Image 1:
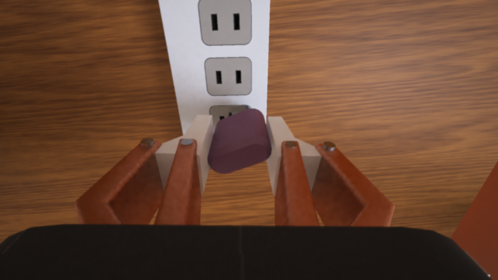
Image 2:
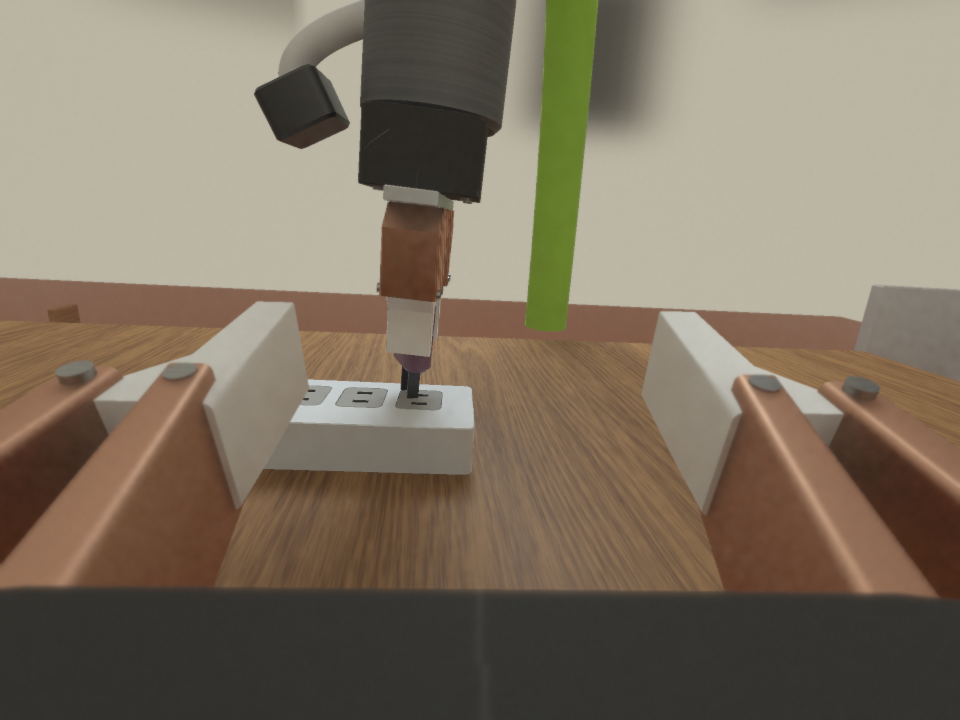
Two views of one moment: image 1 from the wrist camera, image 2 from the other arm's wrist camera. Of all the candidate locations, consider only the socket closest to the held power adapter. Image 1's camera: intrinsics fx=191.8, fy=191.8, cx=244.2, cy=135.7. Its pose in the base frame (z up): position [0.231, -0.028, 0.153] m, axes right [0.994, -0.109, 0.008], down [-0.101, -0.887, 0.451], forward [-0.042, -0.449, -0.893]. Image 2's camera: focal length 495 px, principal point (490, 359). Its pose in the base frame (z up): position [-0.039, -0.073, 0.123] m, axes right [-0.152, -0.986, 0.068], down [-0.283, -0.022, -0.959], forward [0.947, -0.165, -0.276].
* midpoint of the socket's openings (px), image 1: (231, 121)
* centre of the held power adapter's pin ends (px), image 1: (240, 112)
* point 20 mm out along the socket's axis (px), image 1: (229, 133)
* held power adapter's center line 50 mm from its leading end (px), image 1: (239, 153)
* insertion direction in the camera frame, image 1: [-0.01, -0.45, 0.89]
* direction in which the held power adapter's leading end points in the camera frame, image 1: [-0.01, -0.50, 0.87]
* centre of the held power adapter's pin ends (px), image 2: (409, 393)
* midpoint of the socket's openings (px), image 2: (419, 399)
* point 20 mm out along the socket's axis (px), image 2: (420, 364)
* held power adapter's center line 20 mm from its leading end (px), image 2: (411, 359)
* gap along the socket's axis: 0.4 mm
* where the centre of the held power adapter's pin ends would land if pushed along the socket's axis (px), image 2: (409, 394)
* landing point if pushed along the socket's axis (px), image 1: (240, 112)
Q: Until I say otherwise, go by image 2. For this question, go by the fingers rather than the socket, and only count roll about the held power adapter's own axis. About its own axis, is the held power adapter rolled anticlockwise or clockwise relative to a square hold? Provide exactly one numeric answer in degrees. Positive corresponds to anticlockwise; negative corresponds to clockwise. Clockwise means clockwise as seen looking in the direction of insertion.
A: 24
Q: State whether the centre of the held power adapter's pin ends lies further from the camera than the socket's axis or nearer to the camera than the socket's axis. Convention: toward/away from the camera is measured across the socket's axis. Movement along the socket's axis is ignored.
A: further
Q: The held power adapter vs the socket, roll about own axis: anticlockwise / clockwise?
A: anticlockwise
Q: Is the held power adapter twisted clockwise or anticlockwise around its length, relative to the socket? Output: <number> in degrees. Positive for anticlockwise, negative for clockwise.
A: 21
